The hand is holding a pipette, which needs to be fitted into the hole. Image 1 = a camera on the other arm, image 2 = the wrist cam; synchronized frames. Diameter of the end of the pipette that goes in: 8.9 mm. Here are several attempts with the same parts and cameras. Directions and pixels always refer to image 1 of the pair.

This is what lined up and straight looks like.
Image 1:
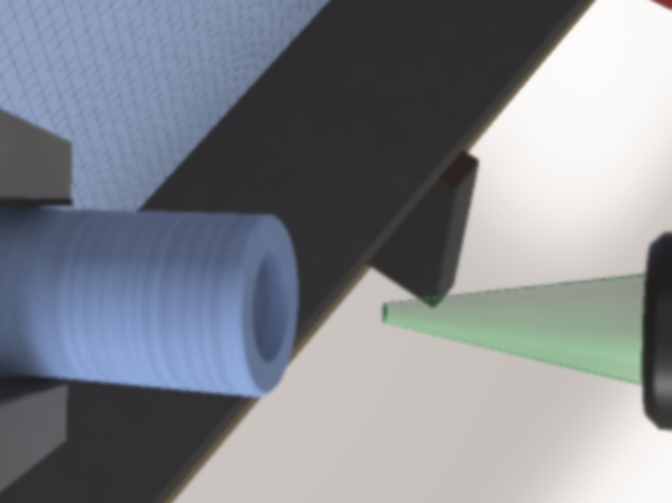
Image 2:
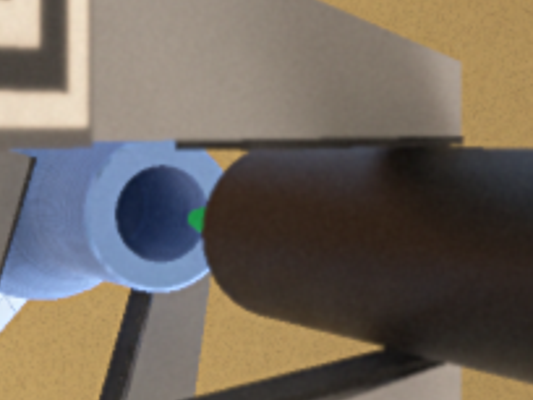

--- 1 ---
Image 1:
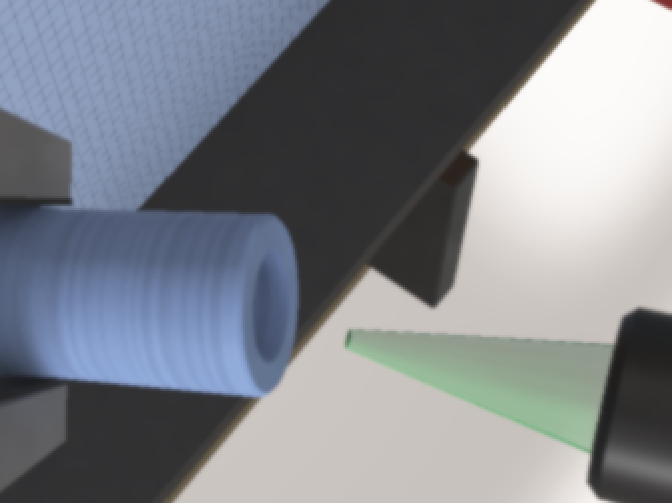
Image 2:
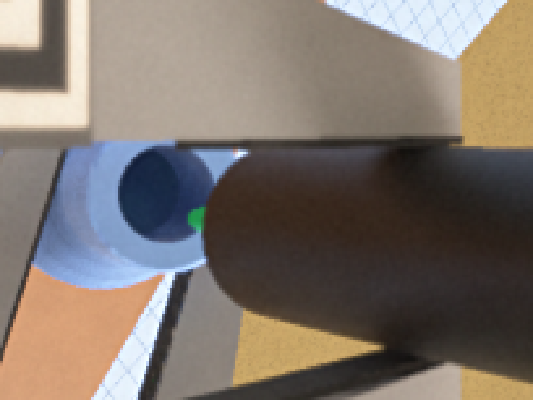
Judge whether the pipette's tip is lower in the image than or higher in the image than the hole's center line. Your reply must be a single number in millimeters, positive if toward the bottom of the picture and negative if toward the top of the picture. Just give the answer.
2.4

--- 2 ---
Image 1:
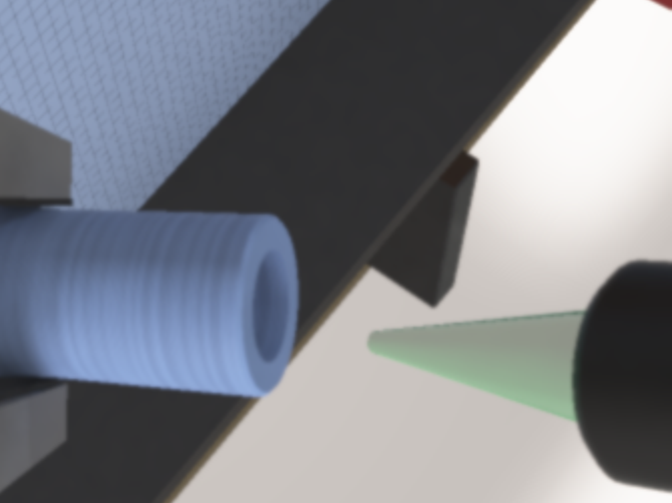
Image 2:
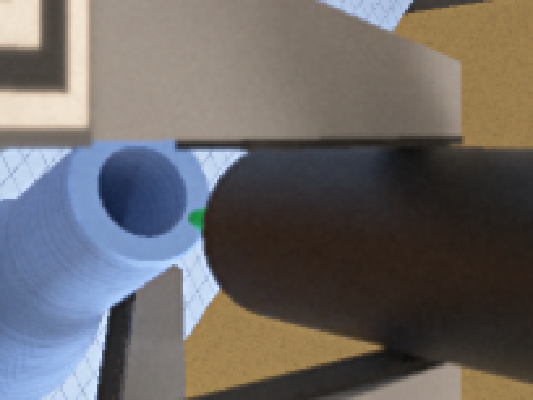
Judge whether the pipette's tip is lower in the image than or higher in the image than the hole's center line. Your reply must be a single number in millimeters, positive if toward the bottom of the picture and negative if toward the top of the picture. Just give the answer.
2.5
